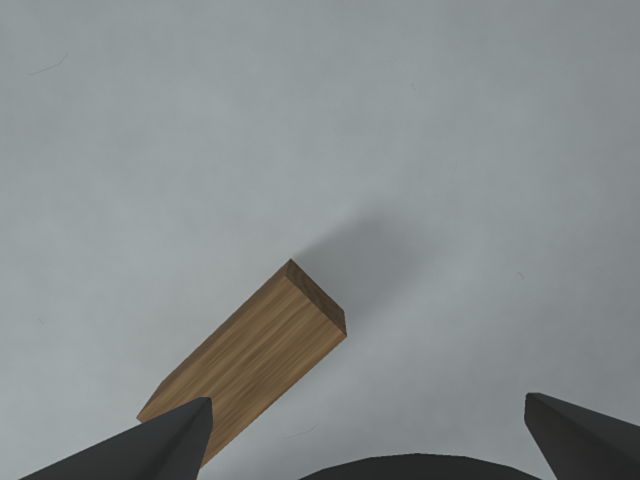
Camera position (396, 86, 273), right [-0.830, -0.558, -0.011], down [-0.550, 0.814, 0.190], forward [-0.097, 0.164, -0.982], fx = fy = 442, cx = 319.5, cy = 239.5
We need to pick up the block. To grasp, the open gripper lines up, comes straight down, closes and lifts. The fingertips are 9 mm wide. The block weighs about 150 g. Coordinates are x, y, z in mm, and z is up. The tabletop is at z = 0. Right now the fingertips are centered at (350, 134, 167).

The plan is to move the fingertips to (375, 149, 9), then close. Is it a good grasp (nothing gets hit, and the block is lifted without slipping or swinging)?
No.

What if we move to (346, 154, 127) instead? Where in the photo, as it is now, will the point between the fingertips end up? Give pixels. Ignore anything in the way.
(336, 392)

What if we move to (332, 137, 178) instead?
(425, 479)

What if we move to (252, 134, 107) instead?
(544, 446)

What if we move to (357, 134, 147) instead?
(343, 360)

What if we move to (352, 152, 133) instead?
(324, 387)

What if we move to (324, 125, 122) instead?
(427, 356)

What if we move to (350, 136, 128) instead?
(355, 347)
